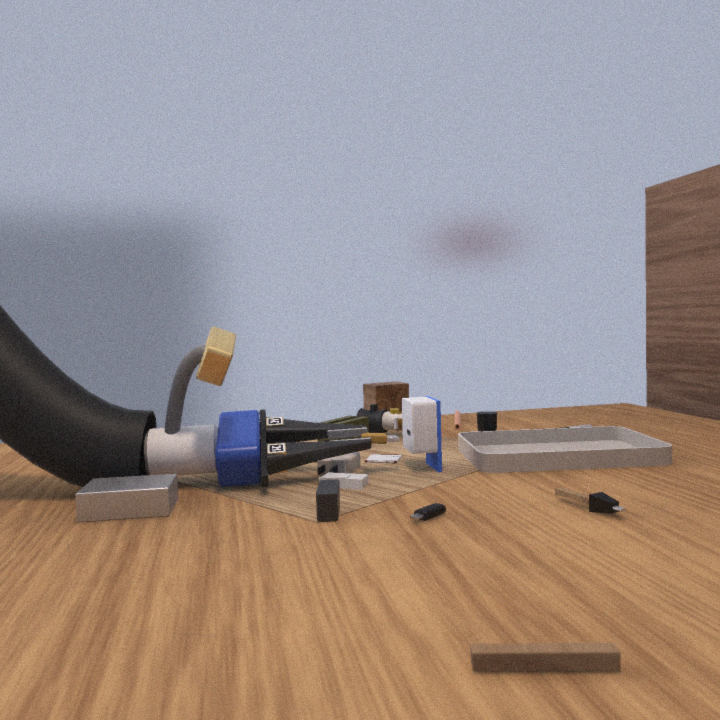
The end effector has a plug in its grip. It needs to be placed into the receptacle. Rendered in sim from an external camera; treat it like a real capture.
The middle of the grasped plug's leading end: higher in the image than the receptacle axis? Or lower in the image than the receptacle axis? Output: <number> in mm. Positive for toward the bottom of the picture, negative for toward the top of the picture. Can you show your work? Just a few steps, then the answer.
Tip at (398, 438), receptacle at (408, 432)
Gap along the axis ≈ 10.5 mm
Pushed straight in, it lands at (408, 438)
Its miss has a component of 5.5 px toward the bottom of the picture
Scale that way ≈ 1.04 px/mm
Offset = 5.5 / 1.04 = 5.3 mm
Answer: +5.3

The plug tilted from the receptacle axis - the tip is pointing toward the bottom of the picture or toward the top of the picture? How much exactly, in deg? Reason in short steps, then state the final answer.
Tip at (398, 438)
30 mm back along its center line: (367, 438)
If it were straight, that would be at (367, 440)
The difference has a component of 2.8 px toward the top of the picture
At about 1.05 px/mm, that's 2.8 / 1.05 = 2.7 mm
Its rear end leans asin(2.7 / 30) = 5° that way, so its tip points toward the bottom of the picture
Answer: 5 degrees down
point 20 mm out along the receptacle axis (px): (388, 433)
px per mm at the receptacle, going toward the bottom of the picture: 1.0
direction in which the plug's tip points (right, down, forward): [0.99, 0.04, 0.10]
